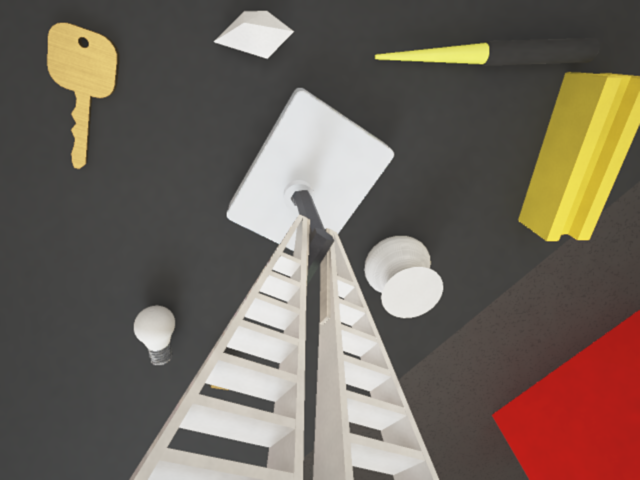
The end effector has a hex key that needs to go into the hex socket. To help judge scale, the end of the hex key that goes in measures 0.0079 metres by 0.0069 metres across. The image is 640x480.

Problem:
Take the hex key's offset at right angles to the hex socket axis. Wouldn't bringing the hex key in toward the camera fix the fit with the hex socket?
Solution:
No
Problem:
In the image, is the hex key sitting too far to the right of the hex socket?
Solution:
Yes
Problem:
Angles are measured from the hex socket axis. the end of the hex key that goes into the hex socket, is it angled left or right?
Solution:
left
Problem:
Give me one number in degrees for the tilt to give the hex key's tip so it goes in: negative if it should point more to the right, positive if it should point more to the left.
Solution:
-3°
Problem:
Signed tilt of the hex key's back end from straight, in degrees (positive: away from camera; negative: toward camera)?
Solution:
-3°
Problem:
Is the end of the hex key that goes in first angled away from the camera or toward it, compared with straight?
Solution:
away
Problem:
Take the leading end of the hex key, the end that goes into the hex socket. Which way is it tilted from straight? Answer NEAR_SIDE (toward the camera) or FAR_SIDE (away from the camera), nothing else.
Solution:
FAR_SIDE
